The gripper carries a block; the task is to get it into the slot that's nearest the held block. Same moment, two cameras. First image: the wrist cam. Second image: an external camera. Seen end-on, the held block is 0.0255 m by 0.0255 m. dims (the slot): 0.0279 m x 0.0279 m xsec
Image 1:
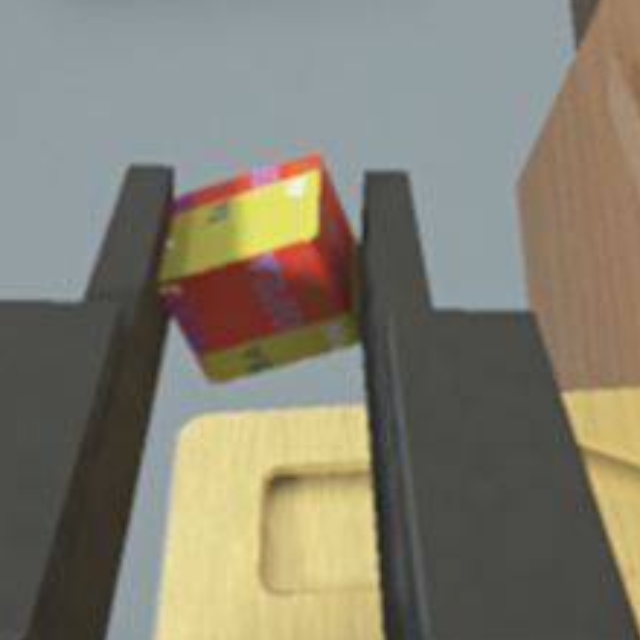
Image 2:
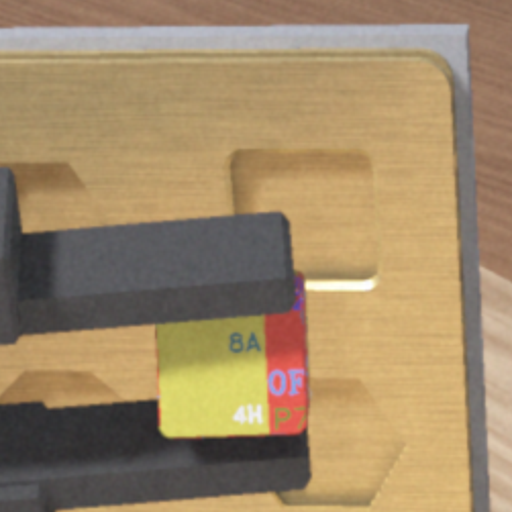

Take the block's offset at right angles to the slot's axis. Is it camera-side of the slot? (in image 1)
Yes.
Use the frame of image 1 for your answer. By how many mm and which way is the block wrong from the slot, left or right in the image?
3.7 mm left
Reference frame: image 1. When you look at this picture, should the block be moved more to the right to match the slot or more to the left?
right
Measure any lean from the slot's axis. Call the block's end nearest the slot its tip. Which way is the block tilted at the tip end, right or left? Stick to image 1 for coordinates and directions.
Right
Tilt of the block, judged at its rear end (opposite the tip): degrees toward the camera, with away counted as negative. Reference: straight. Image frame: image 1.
-9°
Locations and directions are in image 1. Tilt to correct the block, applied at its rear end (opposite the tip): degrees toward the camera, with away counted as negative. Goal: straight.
9°
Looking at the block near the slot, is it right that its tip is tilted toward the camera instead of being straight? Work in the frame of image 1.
Yes
